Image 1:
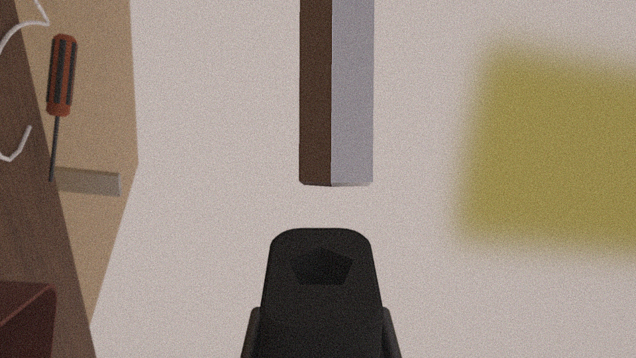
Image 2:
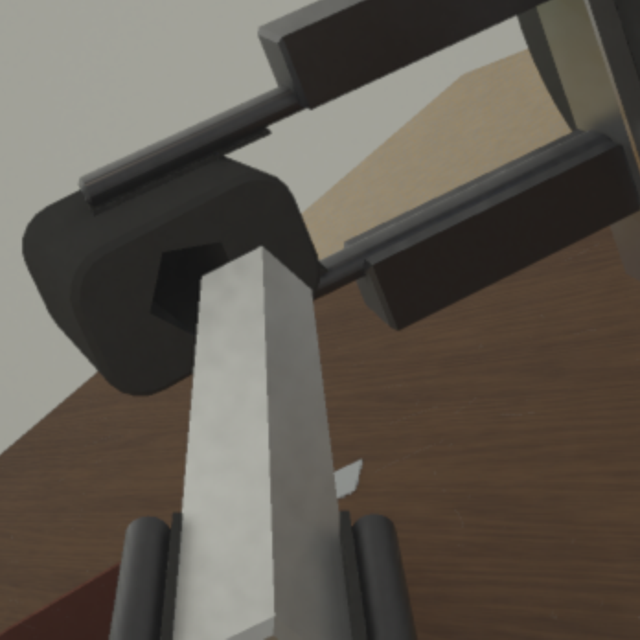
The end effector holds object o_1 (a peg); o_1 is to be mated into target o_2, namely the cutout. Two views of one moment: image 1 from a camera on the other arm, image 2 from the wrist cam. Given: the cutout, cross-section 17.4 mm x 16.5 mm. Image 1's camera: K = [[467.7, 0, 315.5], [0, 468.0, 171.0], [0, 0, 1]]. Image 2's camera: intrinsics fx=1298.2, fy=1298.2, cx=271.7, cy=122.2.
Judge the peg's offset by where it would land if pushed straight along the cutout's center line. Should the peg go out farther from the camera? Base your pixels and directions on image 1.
Yes
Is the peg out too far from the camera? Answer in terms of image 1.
No
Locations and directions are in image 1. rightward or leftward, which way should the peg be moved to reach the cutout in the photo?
leftward
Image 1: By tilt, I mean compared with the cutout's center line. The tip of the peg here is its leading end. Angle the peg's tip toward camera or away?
away
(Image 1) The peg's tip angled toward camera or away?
toward
